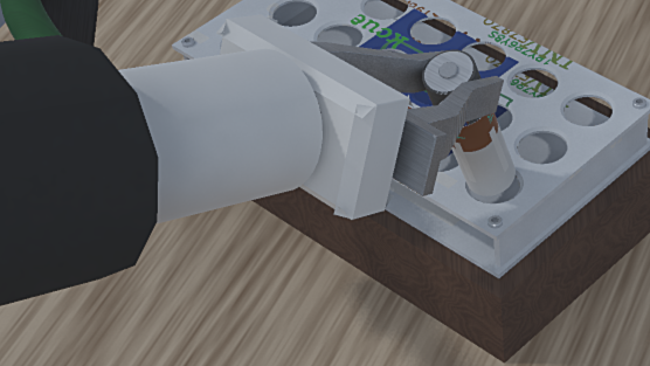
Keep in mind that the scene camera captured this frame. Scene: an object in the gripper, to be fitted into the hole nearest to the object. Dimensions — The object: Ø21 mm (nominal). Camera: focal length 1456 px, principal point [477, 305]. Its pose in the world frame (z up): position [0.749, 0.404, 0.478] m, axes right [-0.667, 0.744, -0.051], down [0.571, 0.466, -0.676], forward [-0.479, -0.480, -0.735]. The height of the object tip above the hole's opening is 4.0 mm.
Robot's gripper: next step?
Swing the object's upper end 11 deg to the right and 12 deg away from the viewer, pivoting on its lower end. Move the object 1.2 mm to the right and 0.8 mm toward the viewer. Then slide it straight in.

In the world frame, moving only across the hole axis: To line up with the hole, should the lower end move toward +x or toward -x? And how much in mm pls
-x, 0.2 mm

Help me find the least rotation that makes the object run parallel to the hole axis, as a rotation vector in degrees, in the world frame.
[0, -17, 0]

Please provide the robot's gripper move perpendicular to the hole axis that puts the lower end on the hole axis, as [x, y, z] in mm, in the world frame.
[-0.2, 1.5, 0.0]

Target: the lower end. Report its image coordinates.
[491, 175]

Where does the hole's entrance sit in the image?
[494, 183]

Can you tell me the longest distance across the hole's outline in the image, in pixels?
51 px

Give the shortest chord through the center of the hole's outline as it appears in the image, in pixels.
35 px

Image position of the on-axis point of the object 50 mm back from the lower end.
[461, 103]

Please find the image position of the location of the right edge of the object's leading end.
[515, 171]

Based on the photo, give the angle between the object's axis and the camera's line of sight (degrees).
37 deg

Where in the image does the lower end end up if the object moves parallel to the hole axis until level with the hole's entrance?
[491, 182]
